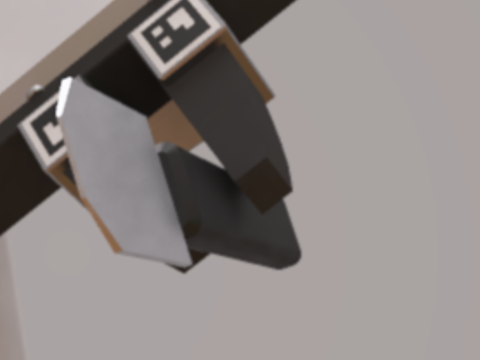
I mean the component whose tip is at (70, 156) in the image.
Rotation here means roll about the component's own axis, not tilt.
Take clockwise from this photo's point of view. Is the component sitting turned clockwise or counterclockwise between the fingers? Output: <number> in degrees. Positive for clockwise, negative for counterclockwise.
19.1
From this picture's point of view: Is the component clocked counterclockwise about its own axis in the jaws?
no
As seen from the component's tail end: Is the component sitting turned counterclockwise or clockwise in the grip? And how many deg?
19.1° counterclockwise
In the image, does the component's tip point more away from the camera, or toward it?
toward
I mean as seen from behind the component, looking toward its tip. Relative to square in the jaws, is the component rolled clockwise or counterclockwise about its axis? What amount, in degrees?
19.1° counterclockwise
